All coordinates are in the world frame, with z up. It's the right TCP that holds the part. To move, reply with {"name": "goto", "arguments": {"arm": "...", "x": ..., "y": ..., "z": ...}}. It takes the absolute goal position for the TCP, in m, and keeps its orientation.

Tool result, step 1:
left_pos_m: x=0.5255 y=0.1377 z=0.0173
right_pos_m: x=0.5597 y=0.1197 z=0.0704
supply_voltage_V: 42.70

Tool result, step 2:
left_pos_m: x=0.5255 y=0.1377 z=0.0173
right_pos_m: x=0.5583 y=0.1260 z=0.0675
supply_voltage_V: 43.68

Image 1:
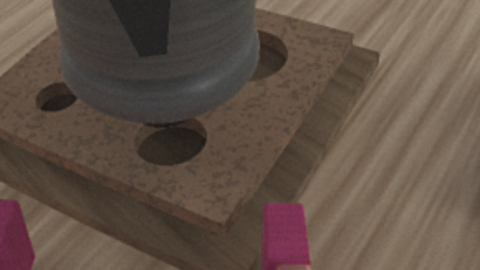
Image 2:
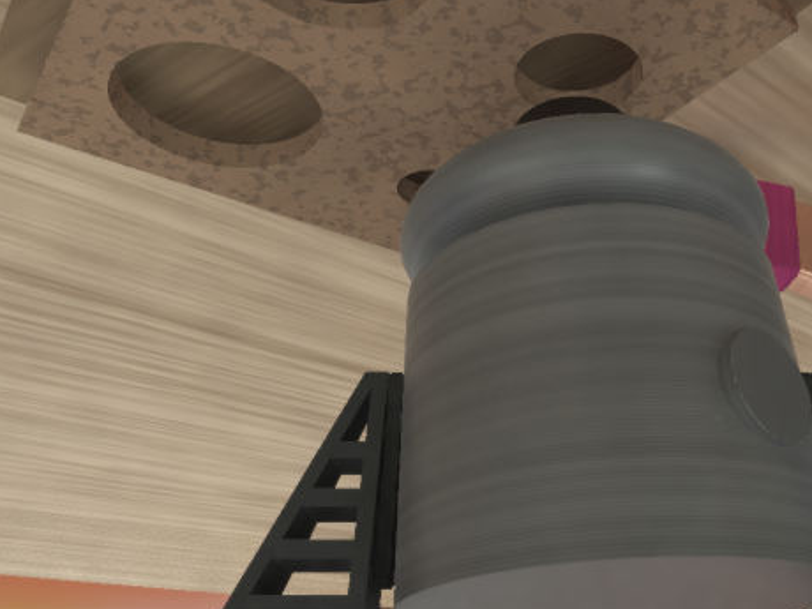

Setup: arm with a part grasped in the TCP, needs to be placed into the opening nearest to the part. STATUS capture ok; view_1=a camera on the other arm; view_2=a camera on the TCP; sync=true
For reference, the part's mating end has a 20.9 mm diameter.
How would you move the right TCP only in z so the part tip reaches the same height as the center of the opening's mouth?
{"name": "goto", "arguments": {"arm": "right", "x": 0.5583, "y": 0.1260, "z": 0.0558}}
